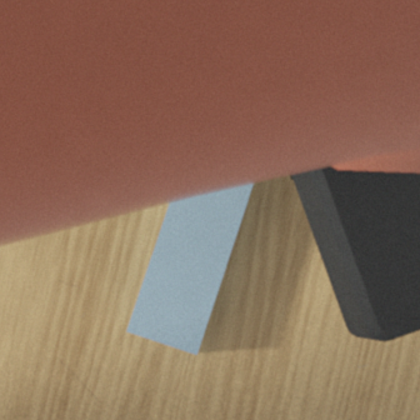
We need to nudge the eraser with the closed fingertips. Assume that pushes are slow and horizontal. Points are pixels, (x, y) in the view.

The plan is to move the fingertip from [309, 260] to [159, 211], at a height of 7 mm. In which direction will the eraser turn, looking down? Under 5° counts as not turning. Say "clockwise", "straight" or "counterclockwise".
counterclockwise

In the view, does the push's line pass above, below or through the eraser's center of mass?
Above it

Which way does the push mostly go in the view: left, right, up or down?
left
